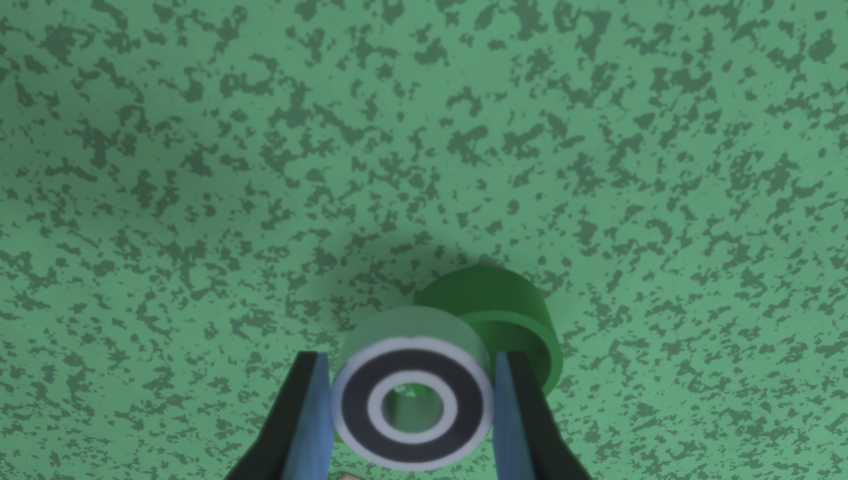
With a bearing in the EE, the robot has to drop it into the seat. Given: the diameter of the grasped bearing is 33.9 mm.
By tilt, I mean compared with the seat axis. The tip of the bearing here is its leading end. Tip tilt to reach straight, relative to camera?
9.6° toward the camera.
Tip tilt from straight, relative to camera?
9.6° away from the camera.
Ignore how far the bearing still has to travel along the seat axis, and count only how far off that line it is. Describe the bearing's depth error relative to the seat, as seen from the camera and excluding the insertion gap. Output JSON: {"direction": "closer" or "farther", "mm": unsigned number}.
{"direction": "closer", "mm": 20}
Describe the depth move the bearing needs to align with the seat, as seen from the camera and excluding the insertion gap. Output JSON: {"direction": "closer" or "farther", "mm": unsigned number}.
{"direction": "farther", "mm": 20}
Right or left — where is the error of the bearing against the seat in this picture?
Left
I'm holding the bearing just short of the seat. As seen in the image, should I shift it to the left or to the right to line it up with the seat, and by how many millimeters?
To the right, 17 mm
